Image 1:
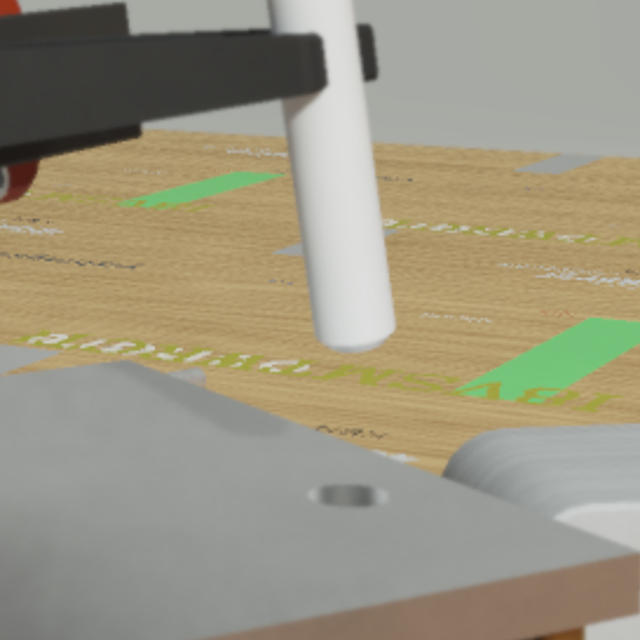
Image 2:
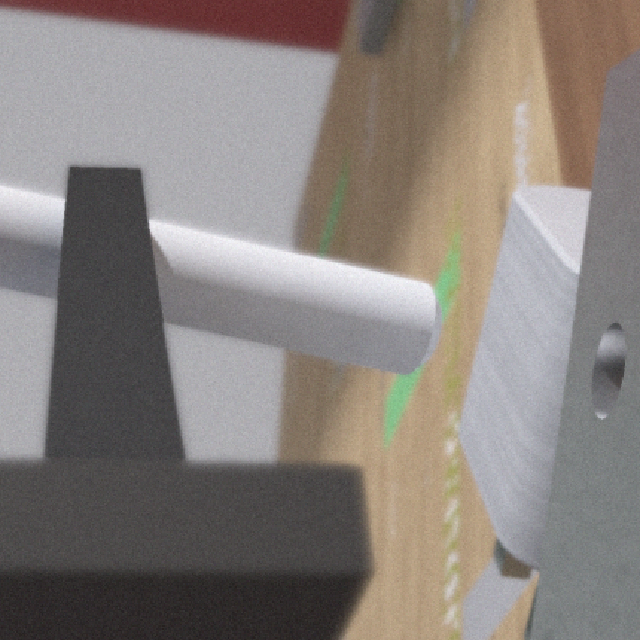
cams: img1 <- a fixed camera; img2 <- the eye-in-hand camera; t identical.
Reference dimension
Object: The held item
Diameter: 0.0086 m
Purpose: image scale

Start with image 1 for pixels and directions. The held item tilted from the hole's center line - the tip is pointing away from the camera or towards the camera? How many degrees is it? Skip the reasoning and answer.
away, 10°
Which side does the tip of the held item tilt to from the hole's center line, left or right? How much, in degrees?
right, 8°
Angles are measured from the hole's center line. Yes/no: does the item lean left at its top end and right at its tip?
yes
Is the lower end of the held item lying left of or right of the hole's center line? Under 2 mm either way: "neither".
neither
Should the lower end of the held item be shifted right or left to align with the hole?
left
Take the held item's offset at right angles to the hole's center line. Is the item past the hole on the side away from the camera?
No
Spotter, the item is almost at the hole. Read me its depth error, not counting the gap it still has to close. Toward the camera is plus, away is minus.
+1.0 mm
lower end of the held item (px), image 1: [356, 341]
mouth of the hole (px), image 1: [349, 495]
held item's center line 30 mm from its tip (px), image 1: [318, 68]
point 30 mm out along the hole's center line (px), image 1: [349, 216]
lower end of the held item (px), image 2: [427, 332]
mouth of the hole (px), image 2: [608, 370]
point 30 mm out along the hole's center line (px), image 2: [282, 326]
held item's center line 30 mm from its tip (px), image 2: [110, 261]
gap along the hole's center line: 16.8 mm
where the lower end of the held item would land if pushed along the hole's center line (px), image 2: [610, 356]
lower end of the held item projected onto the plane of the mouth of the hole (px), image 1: [356, 498]
